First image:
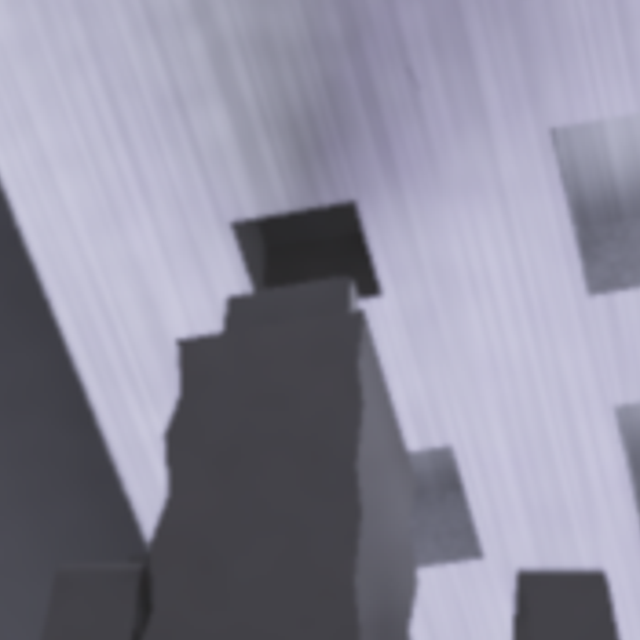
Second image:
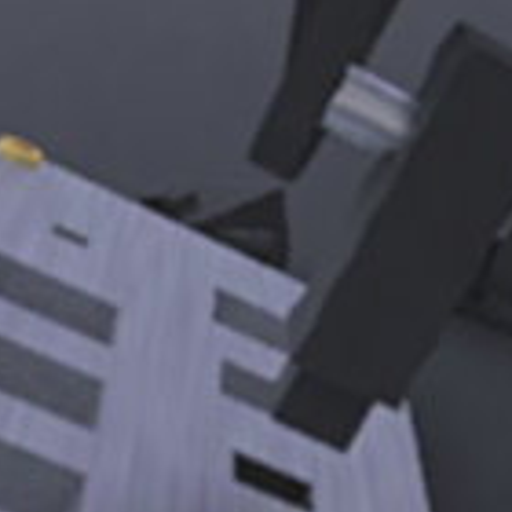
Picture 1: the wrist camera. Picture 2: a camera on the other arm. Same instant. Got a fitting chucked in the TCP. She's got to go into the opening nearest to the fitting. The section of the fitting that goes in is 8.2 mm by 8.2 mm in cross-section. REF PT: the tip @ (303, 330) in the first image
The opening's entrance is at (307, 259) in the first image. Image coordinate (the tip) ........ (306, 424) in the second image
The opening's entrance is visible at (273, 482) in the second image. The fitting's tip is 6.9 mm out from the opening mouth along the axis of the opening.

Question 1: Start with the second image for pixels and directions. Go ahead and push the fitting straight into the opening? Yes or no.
Yes. It's lined up and straight, so push it straight in.

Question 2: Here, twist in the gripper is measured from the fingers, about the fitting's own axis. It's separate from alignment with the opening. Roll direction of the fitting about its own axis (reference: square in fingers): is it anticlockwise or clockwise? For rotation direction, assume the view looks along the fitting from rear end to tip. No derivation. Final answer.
anticlockwise
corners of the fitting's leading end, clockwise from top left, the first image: (230, 295), (348, 276), (375, 364), (260, 382)
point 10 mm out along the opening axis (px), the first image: (303, 364)
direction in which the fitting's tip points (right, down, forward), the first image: [0.03, -0.49, 0.87]
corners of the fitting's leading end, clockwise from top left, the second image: (270, 394), (340, 427), (343, 454), (270, 420)
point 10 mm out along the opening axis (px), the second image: (320, 397)
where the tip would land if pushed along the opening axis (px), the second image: (274, 482)
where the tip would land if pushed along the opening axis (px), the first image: (306, 259)
